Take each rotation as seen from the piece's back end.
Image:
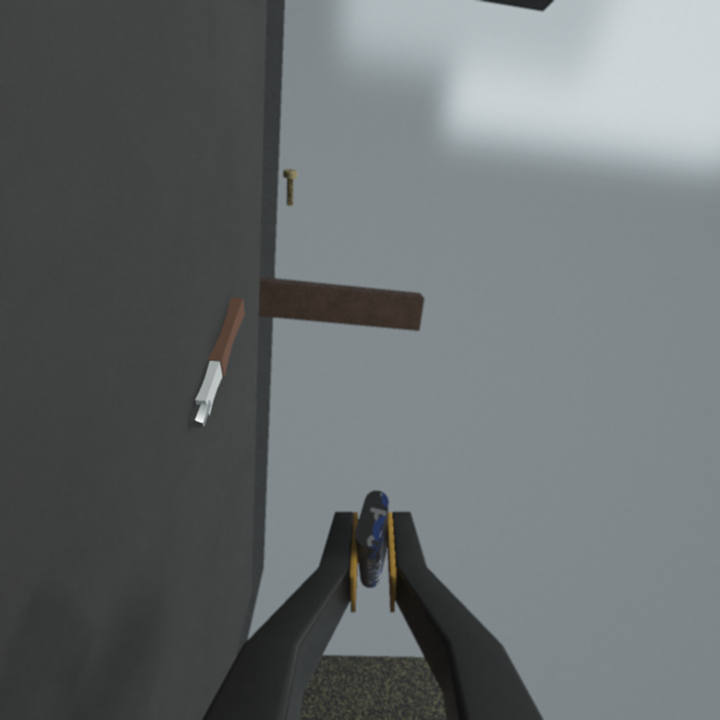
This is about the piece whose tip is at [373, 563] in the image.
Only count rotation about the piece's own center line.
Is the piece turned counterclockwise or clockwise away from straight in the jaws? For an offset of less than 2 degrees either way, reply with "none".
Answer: clockwise
